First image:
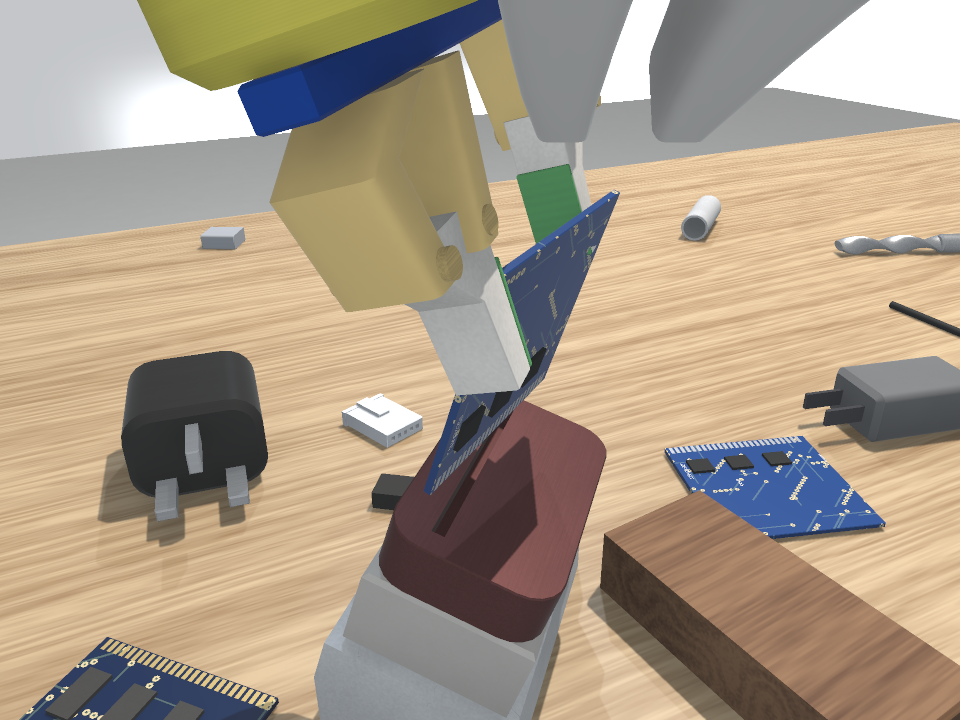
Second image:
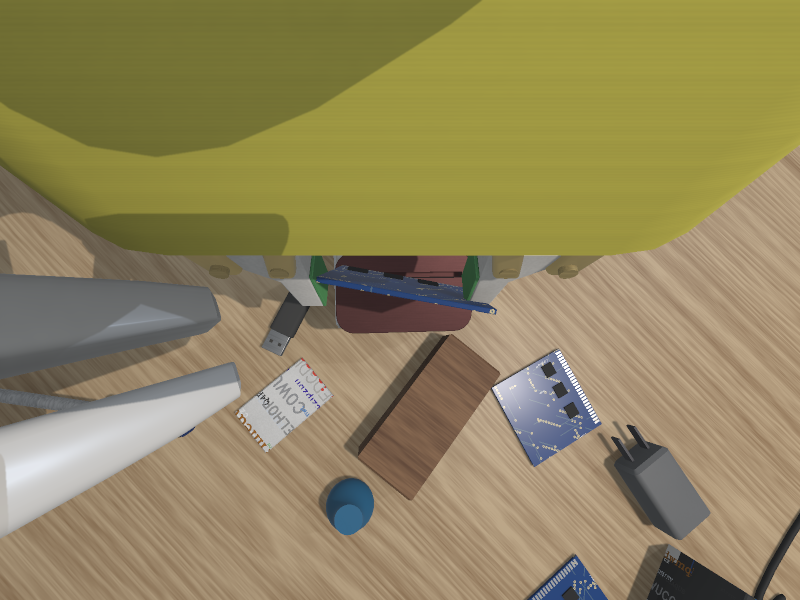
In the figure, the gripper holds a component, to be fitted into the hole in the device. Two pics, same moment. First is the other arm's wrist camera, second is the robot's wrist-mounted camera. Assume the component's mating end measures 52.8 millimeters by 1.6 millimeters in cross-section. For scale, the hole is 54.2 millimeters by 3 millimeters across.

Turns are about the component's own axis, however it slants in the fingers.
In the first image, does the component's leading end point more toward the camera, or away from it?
Away
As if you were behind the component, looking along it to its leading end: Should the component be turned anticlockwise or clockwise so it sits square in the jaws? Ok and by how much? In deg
Anticlockwise, 10.6°
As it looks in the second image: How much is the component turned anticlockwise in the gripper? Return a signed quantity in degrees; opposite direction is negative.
-10.6
